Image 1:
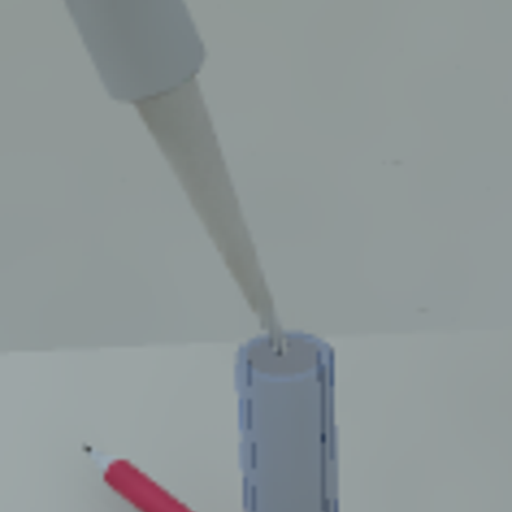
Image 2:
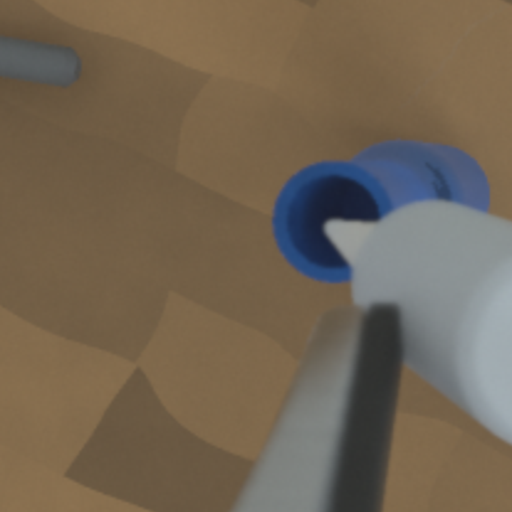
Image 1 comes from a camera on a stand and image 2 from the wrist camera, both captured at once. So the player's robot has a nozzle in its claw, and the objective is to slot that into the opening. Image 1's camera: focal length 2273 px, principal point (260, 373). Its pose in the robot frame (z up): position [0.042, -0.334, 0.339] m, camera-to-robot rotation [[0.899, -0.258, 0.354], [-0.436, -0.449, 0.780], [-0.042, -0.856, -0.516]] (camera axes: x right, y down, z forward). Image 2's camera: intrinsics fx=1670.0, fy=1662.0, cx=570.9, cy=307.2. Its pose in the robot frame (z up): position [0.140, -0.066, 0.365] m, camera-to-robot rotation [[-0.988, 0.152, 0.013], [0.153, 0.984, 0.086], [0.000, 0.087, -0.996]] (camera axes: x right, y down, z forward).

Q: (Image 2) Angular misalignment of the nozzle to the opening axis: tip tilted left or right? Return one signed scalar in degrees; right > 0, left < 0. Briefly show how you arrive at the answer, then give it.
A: Tip at (332, 228)
50 mm back along its center line: (431, 280)
If it were straight, that would be at (255, 249)
The difference has a component of 171.5 px right
At about 10.8 px/mm, that's 171.5 / 10.8 = 15.9 mm
Its rear end leans asin(15.9 / 50) = 19° that way, so its tip points left
So: -19
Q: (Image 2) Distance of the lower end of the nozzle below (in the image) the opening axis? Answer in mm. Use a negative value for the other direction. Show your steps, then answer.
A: Tip at (332, 228), opening at (333, 222)
Gap along the axis ≈ 0.5 mm
Pushed straight in, it lands at (333, 228)
Its miss has a component of 6.2 px down in the image
Scale that way ≈ 8.18 px/mm
Offset = 6.2 / 8.18 = 0.8 mm
So: 0.8
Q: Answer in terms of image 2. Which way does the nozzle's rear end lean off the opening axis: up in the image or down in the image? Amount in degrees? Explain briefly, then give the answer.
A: Tip at (332, 228)
50 mm back along its center line: (431, 280)
If it were straight, that would be at (255, 249)
The difference has a component of 32.8 px down in the image
At about 10.73 px/mm, that's 32.8 / 10.73 = 3.1 mm
Its rear end leans asin(3.1 / 50) = 4° that way, so its tip points up in the image
So: 4° down
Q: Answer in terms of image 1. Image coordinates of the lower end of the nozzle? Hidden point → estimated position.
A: (282, 351)
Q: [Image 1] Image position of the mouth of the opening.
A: (284, 356)
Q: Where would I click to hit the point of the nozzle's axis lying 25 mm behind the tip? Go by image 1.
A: (222, 218)
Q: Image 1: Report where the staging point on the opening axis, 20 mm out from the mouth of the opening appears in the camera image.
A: (279, 240)
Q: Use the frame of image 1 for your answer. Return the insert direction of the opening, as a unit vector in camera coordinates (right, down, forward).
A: [0.04, 0.86, 0.52]
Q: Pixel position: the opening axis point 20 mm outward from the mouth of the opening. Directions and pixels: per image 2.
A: (307, 228)
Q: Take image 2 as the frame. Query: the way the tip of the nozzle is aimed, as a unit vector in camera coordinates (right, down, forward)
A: [-0.32, -0.14, 0.94]
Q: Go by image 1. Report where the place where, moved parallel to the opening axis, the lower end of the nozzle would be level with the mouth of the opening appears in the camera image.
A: (283, 353)
